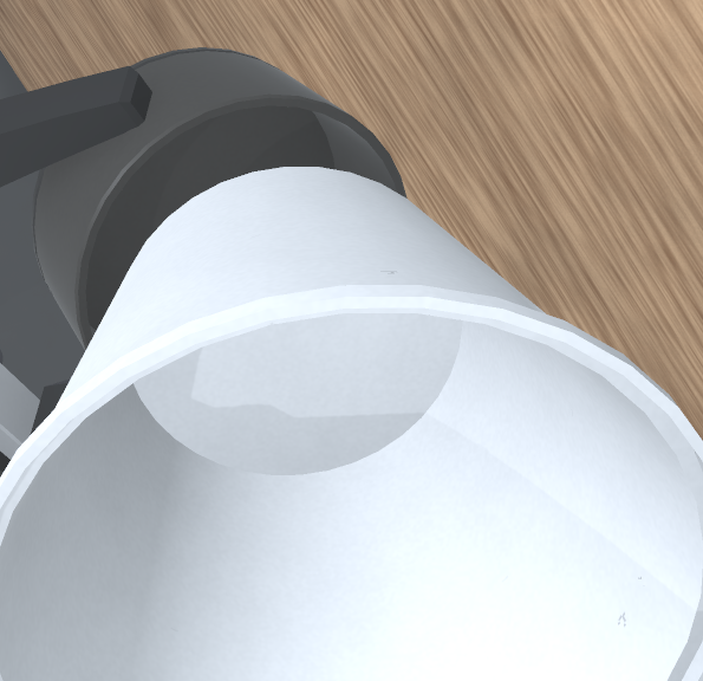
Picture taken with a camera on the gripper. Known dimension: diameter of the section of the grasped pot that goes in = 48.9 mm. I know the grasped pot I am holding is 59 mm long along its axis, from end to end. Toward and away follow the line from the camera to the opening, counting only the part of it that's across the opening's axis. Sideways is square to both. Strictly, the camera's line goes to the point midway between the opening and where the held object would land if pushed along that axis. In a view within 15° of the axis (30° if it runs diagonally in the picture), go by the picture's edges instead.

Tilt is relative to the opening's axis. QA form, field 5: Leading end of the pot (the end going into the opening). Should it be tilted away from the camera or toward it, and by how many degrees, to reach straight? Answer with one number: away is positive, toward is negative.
-13°

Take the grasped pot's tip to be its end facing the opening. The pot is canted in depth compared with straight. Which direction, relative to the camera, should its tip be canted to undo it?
Toward the camera

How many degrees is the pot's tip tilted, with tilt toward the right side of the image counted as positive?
15°

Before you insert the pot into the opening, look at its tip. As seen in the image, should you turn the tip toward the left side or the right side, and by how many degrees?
The left side, 15 degrees

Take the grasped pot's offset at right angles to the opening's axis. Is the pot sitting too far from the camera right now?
No

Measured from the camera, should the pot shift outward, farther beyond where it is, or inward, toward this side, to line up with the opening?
Outward

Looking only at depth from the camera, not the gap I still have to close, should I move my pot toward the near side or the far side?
Toward the far side.

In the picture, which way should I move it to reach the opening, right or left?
right

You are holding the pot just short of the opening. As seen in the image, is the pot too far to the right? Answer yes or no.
No
